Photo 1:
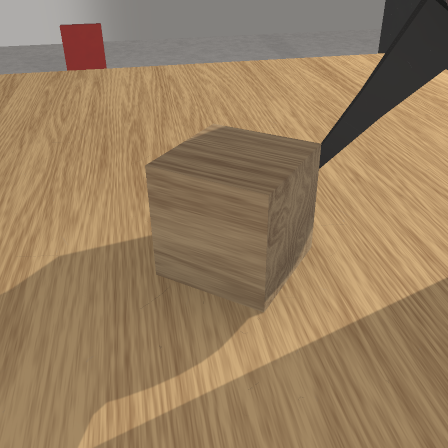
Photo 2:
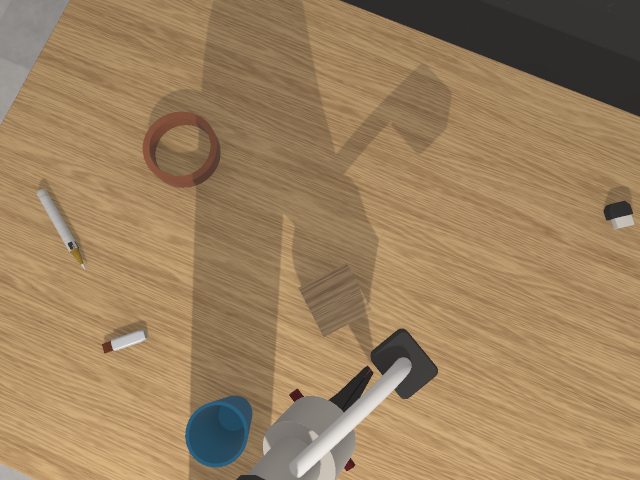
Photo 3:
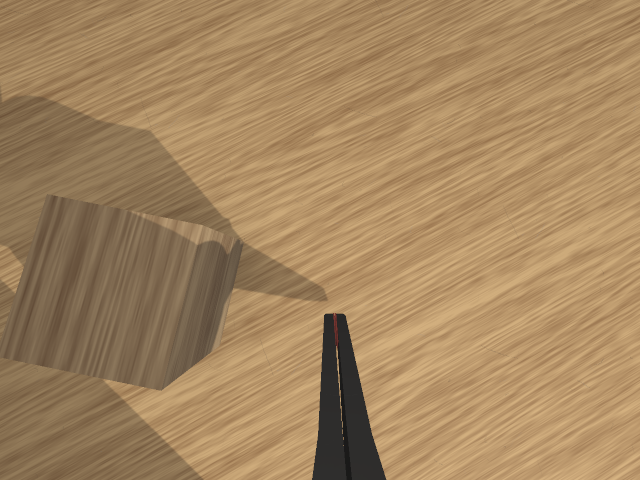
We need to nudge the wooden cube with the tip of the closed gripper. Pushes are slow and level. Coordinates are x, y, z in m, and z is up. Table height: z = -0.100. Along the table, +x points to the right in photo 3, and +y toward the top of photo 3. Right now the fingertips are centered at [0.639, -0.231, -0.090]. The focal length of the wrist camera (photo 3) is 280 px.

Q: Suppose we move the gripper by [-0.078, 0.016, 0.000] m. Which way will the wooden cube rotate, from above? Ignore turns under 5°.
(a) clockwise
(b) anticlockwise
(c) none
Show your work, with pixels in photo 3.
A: The push goes from [334, 316] to [192, 286].
In photo 3, it goes mostly left.
The center of mass is at [150, 284]. Projected to the push's height, it's at [172, 283].
The push's line passes through the center of mass.
Pushing left, through the center of mass, slides it with almost no turn.
Answer: c

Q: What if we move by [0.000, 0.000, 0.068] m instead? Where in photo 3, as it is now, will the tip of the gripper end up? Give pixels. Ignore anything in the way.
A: [348, 352]

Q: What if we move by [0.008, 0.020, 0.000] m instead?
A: [349, 280]

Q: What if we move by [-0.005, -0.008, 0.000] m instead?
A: [325, 331]

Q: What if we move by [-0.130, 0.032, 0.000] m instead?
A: [98, 257]
